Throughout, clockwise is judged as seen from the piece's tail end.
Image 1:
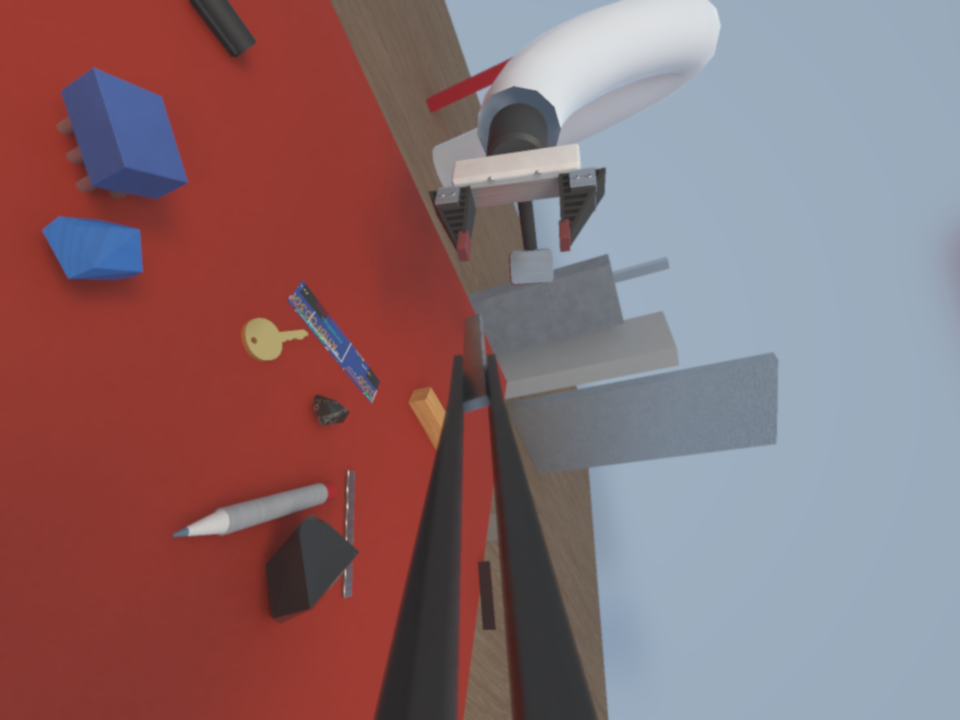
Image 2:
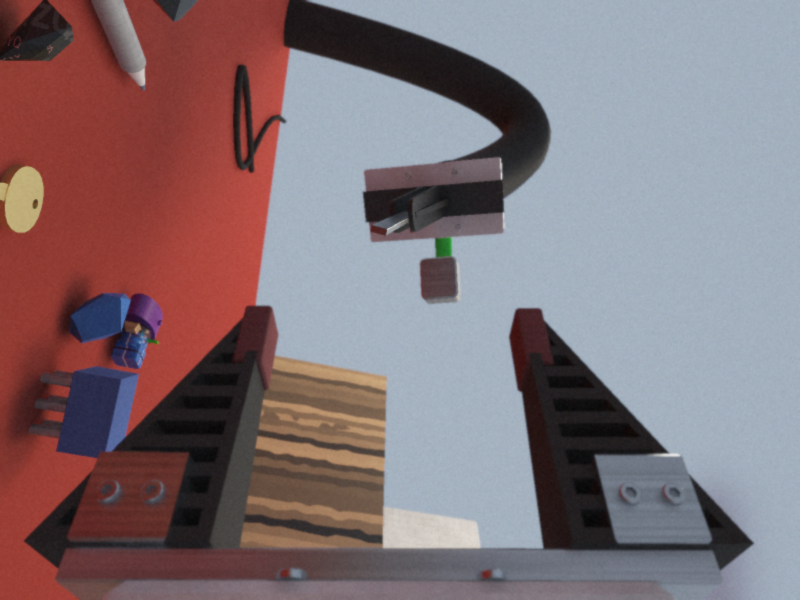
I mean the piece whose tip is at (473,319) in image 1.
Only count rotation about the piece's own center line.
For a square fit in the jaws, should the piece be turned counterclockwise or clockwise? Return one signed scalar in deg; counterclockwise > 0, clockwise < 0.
-18
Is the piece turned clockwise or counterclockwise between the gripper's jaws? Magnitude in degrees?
Counterclockwise, 18°
